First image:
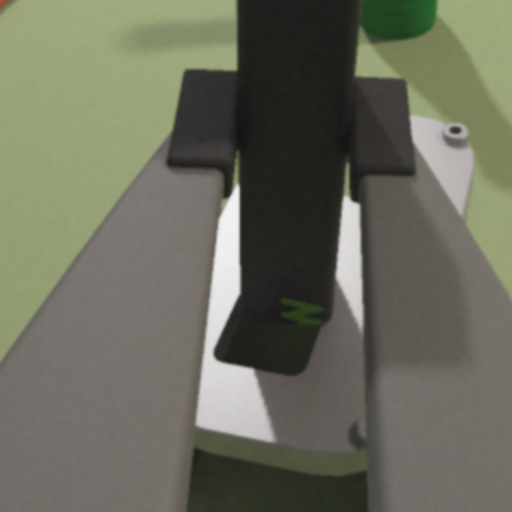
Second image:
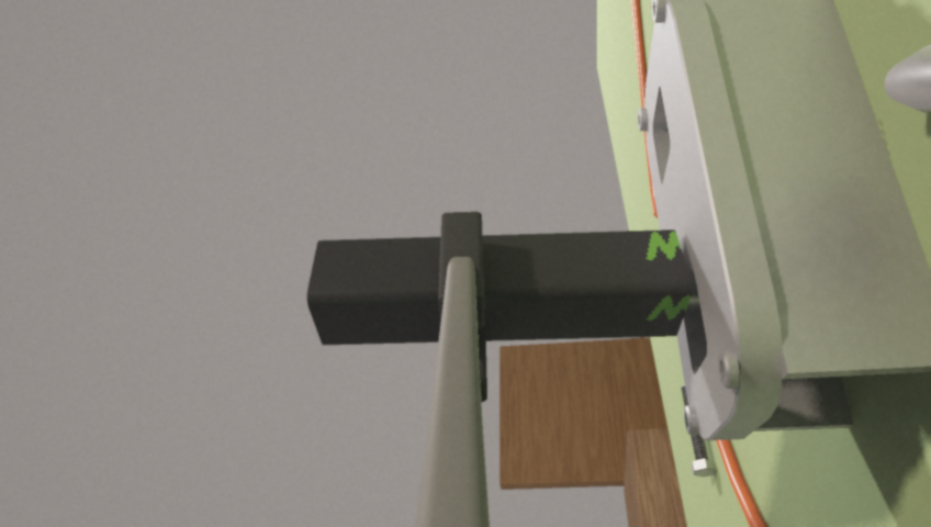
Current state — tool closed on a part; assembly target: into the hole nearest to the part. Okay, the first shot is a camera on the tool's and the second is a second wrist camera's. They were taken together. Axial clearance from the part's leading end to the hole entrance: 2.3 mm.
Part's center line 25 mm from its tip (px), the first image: (291, 184)
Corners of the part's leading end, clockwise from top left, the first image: (244, 250), (332, 253), (333, 324), (238, 322)
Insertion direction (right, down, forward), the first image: [0.02, 0.78, 0.63]
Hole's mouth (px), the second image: (693, 323)
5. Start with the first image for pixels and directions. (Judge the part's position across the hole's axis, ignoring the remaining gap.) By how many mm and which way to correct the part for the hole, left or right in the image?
3.8 mm left
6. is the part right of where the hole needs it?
yes
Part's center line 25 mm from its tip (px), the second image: (543, 286)
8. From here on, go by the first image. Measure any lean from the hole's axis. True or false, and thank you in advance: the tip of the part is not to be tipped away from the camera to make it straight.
True
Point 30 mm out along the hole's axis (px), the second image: (532, 333)
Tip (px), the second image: (674, 283)
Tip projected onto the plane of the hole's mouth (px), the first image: (288, 295)
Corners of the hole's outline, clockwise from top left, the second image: (693, 265), (708, 352), (693, 378), (680, 299)
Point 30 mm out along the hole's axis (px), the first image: (252, 202)
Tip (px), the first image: (287, 286)
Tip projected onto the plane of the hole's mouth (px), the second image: (686, 282)
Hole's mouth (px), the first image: (270, 330)
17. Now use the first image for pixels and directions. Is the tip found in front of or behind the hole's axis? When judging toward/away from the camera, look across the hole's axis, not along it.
Behind
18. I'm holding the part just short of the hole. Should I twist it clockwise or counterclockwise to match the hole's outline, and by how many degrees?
Clockwise, 16 degrees.
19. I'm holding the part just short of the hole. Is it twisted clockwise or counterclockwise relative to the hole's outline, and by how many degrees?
Counterclockwise, 16 degrees.
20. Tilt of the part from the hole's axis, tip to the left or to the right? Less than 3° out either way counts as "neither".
Left
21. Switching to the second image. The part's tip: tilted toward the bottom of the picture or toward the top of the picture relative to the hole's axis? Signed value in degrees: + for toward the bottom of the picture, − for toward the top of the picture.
+2
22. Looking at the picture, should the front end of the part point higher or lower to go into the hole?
higher
